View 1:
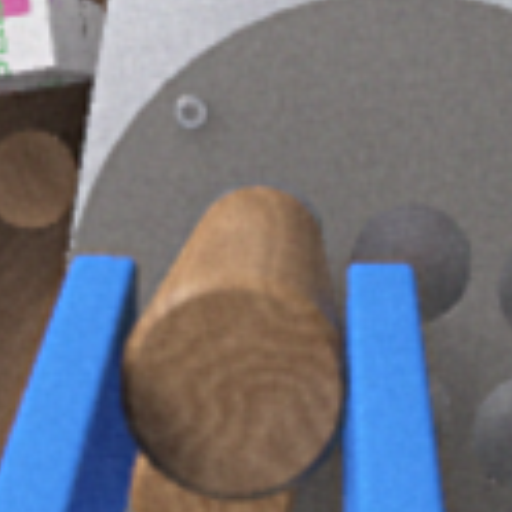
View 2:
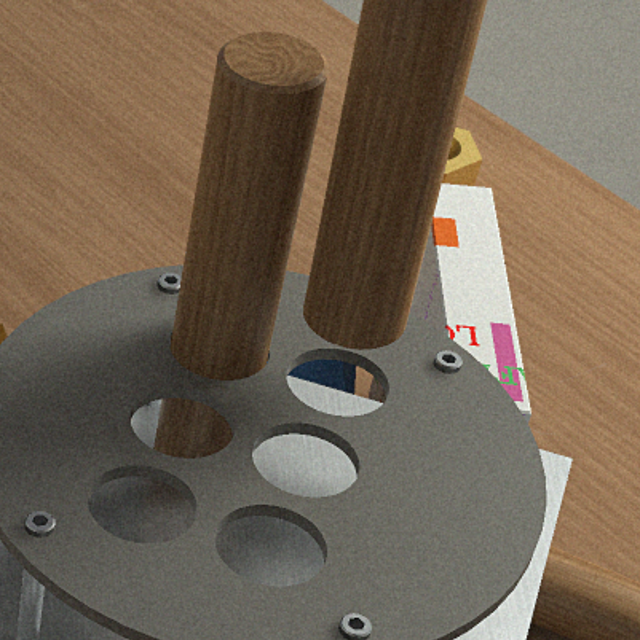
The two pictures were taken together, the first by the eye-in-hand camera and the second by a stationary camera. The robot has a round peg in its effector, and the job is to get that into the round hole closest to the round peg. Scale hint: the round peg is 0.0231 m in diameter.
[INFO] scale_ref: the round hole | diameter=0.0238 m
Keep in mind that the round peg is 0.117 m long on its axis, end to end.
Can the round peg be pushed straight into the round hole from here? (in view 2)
Yes. It's lined up and straight, so push it straight in.
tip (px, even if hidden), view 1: [258, 251]
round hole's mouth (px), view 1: [262, 242]
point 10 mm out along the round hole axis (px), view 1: [260, 247]
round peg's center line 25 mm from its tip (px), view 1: [255, 269]
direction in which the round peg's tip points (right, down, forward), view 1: [-0.04, -0.10, 0.99]
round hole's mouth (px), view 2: [337, 381]
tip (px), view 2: [353, 319]
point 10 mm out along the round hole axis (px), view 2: [346, 349]
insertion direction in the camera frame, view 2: [-0.02, 0.71, 0.70]
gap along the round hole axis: 18.8 mm
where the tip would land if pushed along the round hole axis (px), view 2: [338, 381]
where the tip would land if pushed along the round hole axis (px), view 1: [262, 242]
